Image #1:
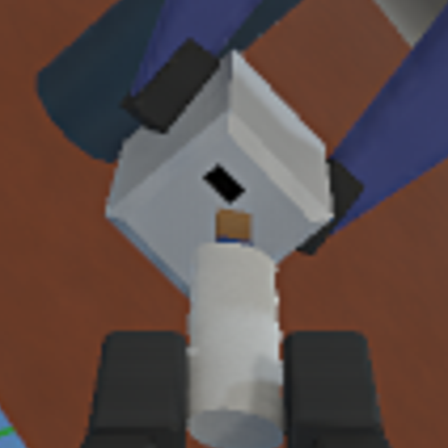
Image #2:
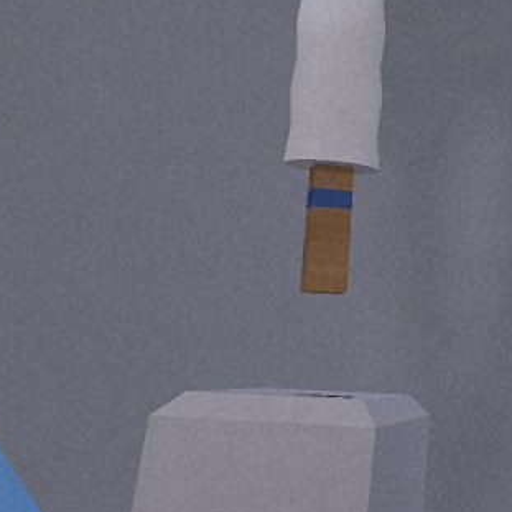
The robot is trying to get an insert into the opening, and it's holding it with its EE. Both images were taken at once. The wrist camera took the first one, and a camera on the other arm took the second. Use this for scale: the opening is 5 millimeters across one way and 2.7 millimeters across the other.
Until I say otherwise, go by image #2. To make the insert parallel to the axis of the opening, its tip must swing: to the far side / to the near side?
far side
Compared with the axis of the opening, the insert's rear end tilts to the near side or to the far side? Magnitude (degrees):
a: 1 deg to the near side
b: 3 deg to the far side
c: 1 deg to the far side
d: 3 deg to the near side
b
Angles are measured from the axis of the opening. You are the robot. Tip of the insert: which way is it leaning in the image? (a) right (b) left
a
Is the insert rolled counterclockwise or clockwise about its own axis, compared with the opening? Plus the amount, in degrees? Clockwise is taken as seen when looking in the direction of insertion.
counterclockwise, 36 deg
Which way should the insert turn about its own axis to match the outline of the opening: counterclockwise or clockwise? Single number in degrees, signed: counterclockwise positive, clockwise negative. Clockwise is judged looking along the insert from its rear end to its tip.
-36
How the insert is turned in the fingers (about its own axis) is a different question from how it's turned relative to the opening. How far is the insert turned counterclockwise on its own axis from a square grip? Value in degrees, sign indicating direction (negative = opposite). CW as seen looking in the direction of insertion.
-12
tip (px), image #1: (232, 216)
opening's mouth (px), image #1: (224, 184)
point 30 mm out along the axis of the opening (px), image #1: (218, 269)
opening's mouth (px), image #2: (327, 396)
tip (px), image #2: (323, 292)
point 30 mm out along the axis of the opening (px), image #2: (361, 108)
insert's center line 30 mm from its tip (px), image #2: (341, 30)
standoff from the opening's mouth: 9.9 mm
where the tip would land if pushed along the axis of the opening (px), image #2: (310, 395)
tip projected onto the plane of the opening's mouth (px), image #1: (233, 191)
